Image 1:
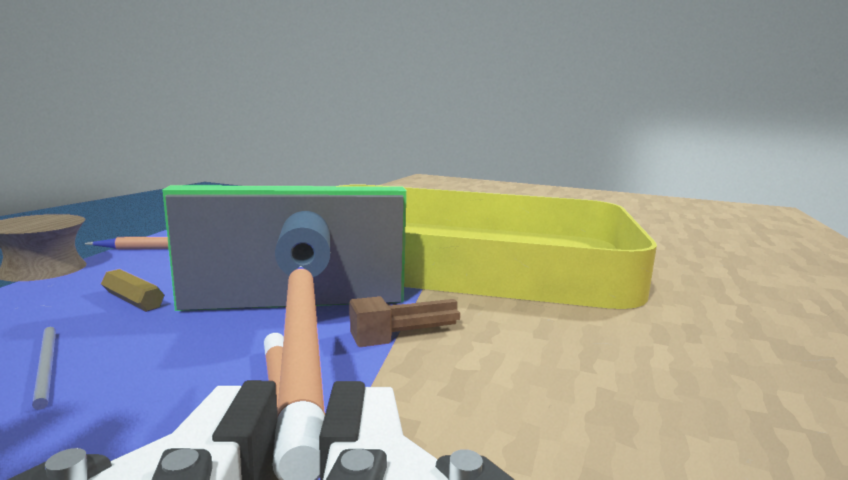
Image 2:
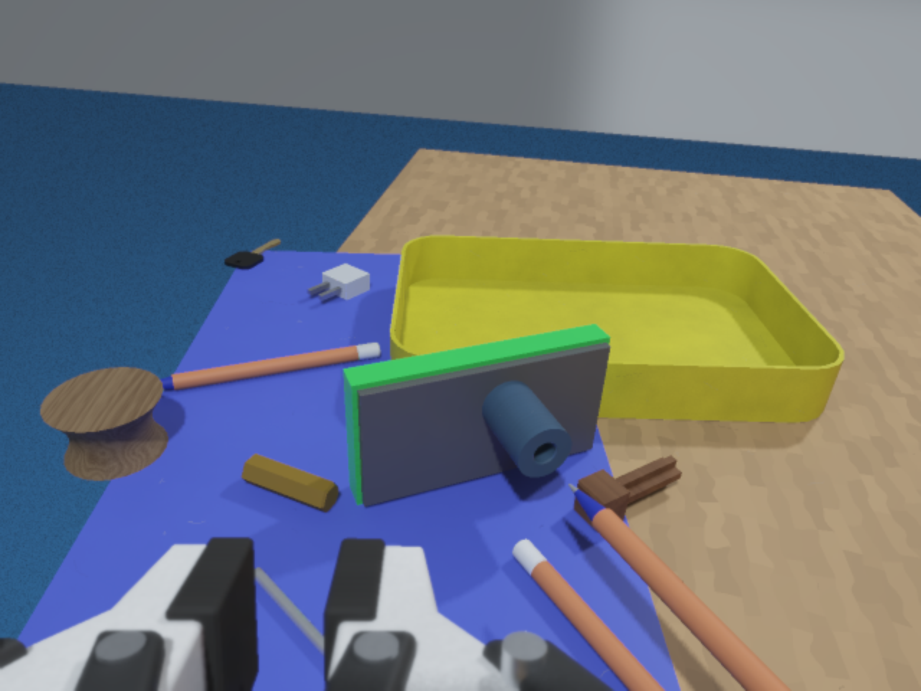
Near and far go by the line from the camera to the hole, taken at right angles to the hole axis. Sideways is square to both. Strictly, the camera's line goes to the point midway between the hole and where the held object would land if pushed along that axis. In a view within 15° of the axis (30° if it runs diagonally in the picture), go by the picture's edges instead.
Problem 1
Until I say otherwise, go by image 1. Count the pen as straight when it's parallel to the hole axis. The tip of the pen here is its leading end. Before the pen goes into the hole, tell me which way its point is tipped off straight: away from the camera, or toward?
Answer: Away
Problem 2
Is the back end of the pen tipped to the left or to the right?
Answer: right
